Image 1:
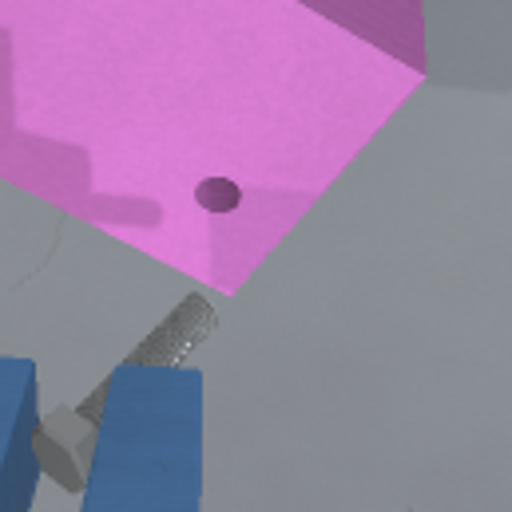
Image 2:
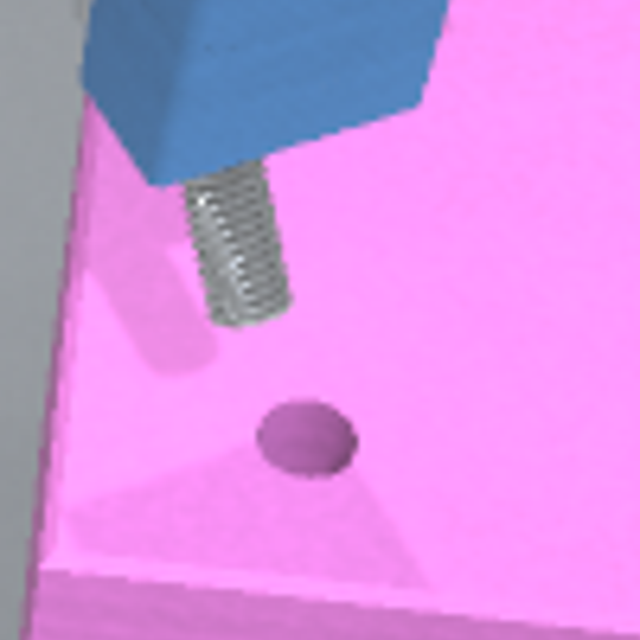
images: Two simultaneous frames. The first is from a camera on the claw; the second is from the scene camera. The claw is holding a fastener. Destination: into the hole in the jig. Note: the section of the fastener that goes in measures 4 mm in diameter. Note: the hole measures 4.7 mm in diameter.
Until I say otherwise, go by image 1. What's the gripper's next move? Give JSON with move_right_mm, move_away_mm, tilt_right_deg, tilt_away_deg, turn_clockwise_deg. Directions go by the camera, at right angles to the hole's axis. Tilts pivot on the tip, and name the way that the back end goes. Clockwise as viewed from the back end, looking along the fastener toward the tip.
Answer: {"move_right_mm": -0.4, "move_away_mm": -4.1, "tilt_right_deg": 31, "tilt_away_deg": -7, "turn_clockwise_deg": 0}
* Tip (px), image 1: (203, 308)
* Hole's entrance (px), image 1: (217, 195)
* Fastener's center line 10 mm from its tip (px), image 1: (131, 384)
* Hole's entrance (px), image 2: (307, 438)
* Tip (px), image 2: (251, 311)
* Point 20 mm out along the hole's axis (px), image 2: (356, 143)
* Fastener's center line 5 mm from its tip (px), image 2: (229, 208)
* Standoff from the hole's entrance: 10.6 mm
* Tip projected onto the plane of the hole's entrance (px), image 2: (227, 465)
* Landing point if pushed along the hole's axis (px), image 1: (217, 226)
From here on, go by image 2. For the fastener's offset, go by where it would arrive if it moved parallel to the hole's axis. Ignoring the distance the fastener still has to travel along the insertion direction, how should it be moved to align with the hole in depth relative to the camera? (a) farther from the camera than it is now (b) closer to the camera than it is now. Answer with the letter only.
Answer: a
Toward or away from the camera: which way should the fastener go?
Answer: Away from the camera
